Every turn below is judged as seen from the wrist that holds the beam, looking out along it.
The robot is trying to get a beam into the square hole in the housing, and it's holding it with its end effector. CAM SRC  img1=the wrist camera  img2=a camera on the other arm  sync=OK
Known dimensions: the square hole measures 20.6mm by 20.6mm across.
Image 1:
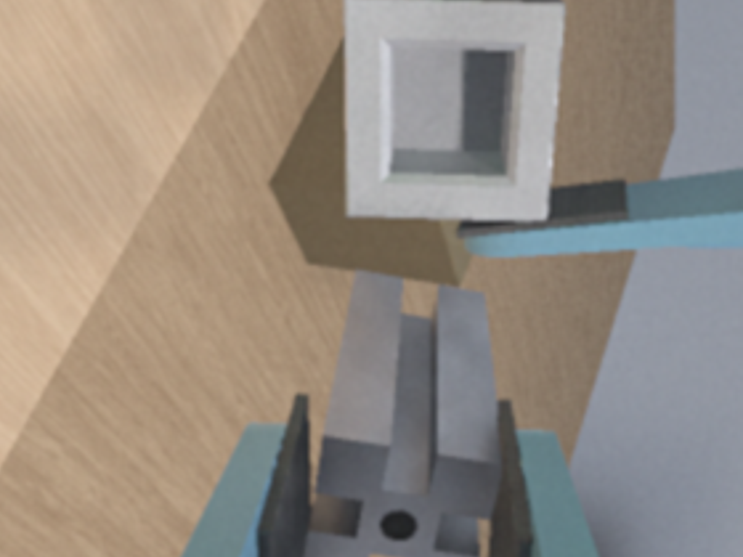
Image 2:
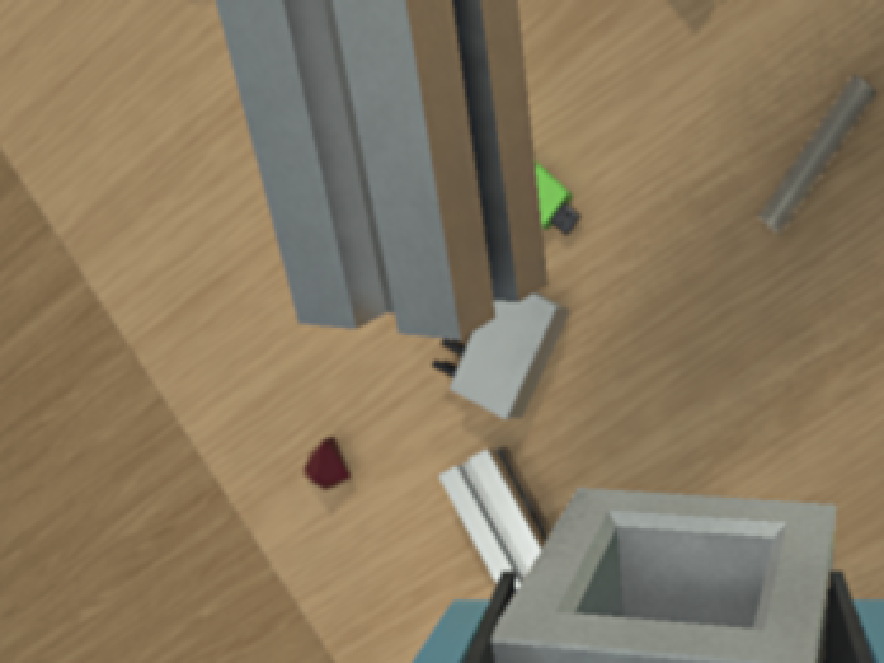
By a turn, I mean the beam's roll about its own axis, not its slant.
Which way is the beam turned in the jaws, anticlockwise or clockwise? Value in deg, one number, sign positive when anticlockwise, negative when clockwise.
-9
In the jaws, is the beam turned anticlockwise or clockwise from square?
clockwise
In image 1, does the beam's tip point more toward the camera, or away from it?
away
